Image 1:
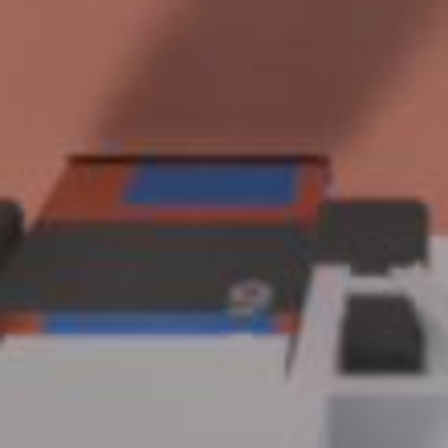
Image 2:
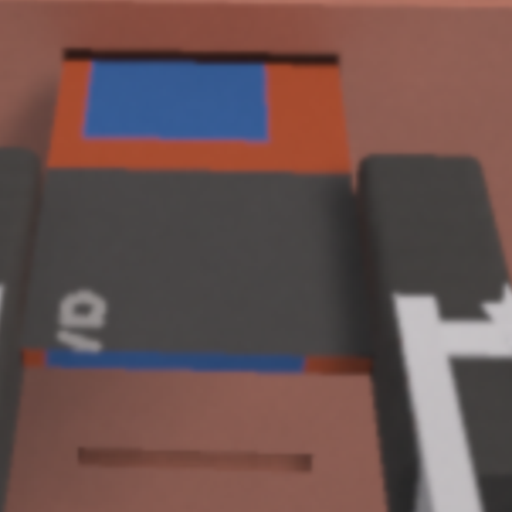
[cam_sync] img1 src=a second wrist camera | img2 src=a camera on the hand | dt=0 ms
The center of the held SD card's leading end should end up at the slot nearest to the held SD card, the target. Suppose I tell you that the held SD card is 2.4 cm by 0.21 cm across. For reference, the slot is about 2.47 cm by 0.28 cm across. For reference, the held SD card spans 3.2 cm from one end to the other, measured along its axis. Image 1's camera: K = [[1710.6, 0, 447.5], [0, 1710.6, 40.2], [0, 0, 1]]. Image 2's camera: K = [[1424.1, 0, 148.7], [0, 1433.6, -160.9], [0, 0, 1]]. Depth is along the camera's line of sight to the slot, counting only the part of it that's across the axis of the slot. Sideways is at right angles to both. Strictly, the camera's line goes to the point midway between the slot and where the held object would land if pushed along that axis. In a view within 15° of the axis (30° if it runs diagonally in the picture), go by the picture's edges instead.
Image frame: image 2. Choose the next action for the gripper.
It's lined up and straight, so slide it straight in.
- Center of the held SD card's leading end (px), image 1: (198,175)
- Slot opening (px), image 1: (199,169)
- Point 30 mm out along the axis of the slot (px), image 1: (145,305)
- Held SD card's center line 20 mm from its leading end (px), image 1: (164,260)
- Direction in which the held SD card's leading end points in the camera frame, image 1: [0.00, -0.27, 0.96]
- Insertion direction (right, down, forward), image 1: [0.00, -0.27, 0.96]
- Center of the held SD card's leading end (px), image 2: (200,72)
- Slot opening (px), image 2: (200,63)
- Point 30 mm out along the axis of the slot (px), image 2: (197,325)
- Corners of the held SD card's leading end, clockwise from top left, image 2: (63,60), (338,65), (337,84), (64,79)
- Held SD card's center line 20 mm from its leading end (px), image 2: (198,235)
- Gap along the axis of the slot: 1.3 mm
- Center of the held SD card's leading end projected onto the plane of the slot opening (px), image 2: (200,63)
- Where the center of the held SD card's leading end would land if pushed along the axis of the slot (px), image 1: (199,170)
